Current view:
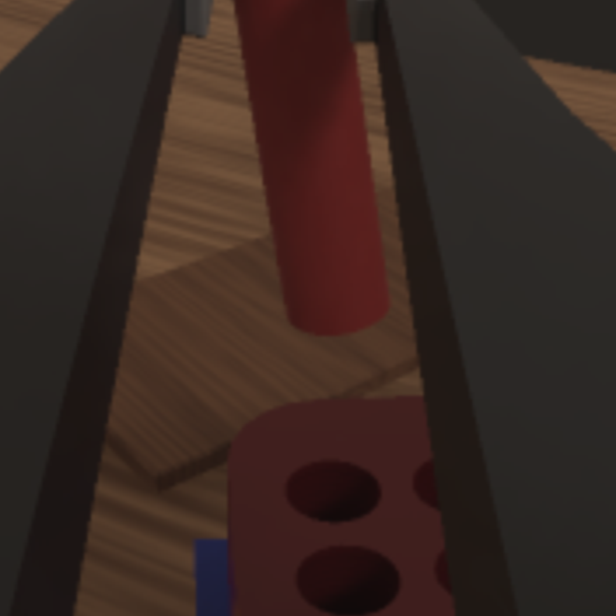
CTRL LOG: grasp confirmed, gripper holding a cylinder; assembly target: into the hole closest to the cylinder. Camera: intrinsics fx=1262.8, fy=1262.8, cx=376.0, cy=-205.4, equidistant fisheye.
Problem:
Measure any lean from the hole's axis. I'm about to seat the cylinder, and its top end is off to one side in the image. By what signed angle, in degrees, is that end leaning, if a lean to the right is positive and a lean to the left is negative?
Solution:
-10.0°

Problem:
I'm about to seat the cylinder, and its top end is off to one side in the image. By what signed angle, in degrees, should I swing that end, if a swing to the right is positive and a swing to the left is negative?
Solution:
10.0°

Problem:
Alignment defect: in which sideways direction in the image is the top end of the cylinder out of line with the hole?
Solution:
Left

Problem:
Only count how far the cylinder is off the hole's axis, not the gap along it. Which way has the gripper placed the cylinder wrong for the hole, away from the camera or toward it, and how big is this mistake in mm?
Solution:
Toward the camera, 3.7 mm.

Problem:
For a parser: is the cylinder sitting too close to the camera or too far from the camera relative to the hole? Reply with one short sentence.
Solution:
It is too close to the camera.

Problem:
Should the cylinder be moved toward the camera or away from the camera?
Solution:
away from the camera
